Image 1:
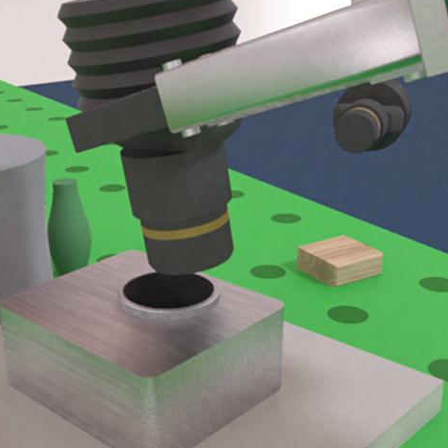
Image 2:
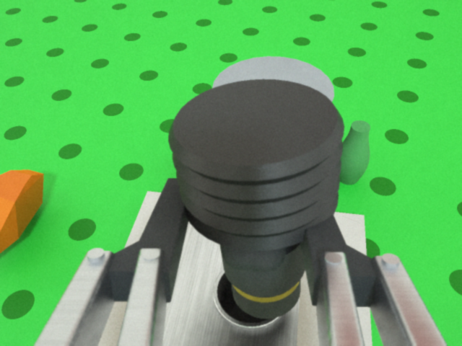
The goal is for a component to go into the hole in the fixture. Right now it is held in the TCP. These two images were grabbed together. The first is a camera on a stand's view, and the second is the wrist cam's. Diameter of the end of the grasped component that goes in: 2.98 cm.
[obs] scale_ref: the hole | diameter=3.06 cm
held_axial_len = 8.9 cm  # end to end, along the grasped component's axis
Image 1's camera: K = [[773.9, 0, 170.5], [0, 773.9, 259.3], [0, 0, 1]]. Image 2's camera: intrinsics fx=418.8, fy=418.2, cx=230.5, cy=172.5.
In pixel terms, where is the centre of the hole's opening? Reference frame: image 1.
[168, 288]

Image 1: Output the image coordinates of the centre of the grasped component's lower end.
[191, 257]

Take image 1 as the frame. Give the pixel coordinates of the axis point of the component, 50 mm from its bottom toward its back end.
[165, 114]

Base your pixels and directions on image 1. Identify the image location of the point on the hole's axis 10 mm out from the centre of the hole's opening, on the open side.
[167, 262]

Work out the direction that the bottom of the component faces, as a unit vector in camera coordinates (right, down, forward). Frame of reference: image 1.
[0.17, 0.92, 0.36]

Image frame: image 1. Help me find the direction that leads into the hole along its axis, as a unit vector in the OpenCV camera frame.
[0.03, 0.92, 0.38]

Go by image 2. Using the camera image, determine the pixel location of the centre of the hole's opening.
[250, 290]

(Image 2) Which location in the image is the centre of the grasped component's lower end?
[266, 290]

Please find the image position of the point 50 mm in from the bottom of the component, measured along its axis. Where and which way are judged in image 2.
[260, 207]

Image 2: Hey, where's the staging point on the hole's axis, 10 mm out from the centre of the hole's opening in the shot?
[251, 279]

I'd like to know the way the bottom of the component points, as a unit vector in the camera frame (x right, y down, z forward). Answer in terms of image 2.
[0.10, 0.78, 0.62]

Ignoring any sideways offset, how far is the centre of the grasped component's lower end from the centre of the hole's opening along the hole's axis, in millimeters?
10.5 mm

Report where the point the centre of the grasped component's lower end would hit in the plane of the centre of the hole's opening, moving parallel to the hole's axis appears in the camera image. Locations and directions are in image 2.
[265, 301]

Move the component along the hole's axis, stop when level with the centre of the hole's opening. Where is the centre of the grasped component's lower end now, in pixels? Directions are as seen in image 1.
[192, 285]

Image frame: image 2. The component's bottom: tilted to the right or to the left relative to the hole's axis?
right

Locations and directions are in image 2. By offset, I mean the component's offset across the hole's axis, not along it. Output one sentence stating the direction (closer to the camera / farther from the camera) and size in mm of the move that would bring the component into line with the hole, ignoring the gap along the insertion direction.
Move it 4.9 mm farther from the camera.

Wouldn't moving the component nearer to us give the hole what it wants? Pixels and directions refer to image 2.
No

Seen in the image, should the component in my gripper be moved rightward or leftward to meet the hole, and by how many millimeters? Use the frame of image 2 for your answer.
Leftward, 7.0 mm

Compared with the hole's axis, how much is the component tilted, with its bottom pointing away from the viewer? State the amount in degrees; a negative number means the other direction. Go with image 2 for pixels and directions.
-7

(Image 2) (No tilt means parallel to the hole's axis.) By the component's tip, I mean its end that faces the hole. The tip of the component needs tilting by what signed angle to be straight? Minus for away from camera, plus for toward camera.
-7°
